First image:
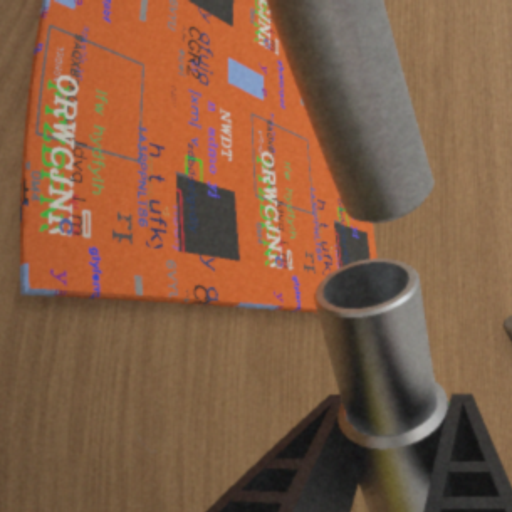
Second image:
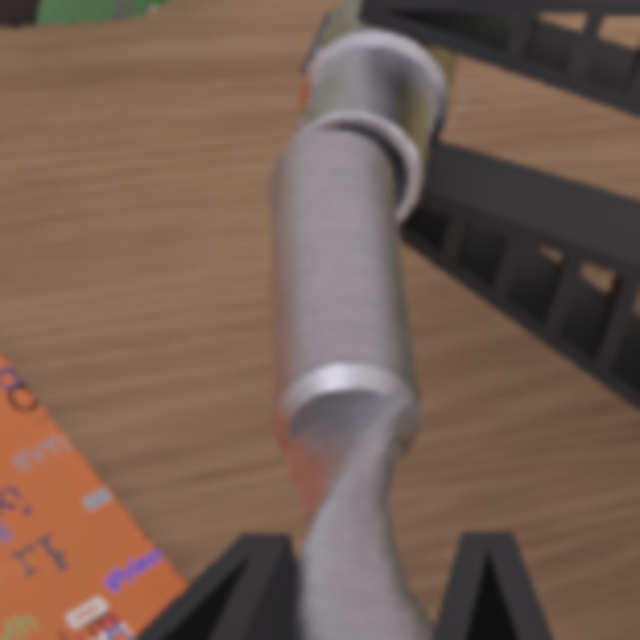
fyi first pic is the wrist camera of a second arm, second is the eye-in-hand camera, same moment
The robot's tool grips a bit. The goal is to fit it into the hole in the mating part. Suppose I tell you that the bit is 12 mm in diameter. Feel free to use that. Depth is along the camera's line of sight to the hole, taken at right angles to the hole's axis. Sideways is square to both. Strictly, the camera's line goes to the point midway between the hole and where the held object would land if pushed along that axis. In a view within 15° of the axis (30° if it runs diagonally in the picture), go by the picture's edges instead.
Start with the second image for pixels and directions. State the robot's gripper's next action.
Tilt the bit's back end 11° left and 7° closer to the camera, pivoting on its leading end. Move the bit 2.1 mm right and 4.8 mm farther from the camera. Then push it straight in.
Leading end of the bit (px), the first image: [391, 200]
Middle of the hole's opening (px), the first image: [365, 284]
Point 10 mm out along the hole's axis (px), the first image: [353, 218]
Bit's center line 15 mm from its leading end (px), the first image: [356, 99]
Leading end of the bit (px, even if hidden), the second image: [331, 176]
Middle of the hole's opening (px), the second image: [351, 178]
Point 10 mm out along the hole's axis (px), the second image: [340, 218]
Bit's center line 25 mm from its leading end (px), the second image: [340, 334]
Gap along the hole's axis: 11.4 mm
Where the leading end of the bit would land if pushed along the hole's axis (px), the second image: [345, 133]
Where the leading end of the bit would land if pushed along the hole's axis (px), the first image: [402, 275]
